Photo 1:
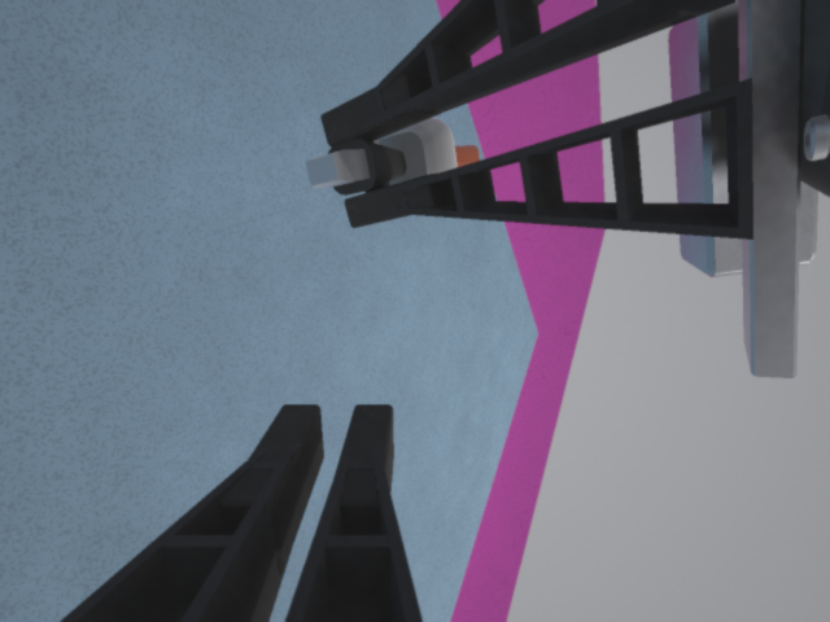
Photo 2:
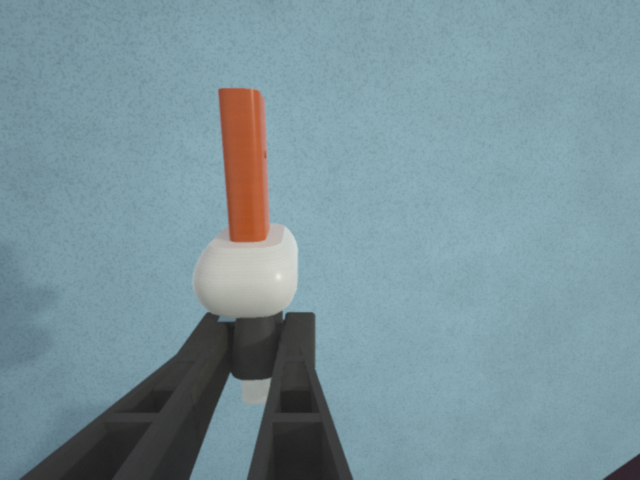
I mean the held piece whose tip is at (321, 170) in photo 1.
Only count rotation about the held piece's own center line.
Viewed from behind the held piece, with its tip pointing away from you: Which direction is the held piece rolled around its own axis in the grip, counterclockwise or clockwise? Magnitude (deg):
4 deg counterclockwise
